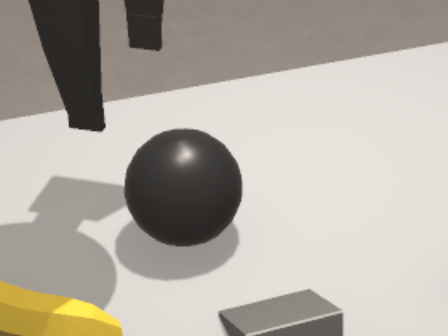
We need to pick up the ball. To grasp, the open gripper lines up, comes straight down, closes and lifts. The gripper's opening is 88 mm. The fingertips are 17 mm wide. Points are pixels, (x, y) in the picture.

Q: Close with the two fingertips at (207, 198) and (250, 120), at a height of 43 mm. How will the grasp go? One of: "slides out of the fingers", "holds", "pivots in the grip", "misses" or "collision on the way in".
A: collision on the way in
